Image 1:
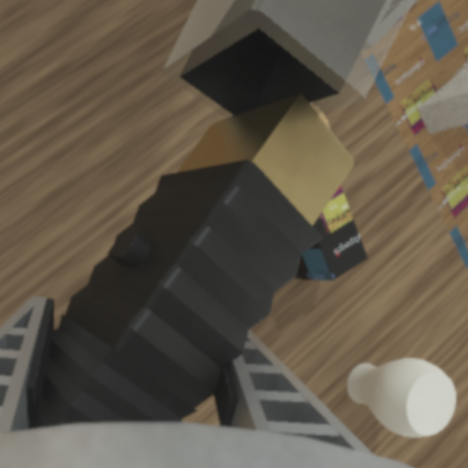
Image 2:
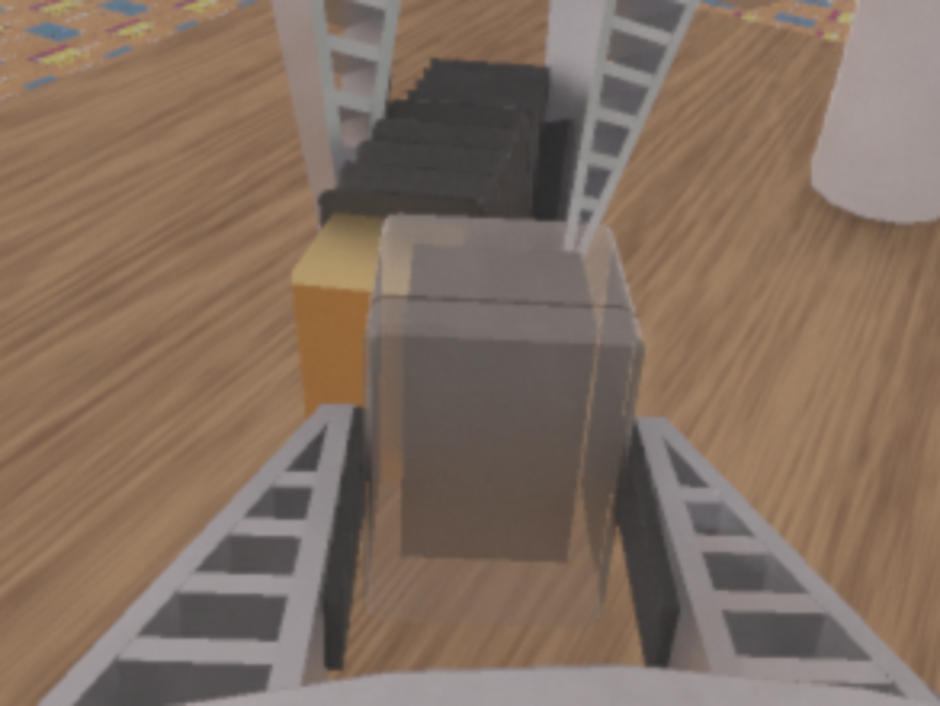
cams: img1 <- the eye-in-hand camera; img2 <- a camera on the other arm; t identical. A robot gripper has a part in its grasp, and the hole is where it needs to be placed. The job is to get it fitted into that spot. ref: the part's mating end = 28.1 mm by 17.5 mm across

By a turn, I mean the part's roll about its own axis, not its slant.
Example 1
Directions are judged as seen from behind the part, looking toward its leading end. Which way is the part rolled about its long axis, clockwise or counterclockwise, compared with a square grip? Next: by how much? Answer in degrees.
Clockwise, 24°
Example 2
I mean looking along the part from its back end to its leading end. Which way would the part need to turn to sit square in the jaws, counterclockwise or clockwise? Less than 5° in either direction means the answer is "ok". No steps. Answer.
Counterclockwise
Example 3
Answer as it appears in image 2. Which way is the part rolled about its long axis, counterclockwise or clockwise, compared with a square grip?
Counterclockwise
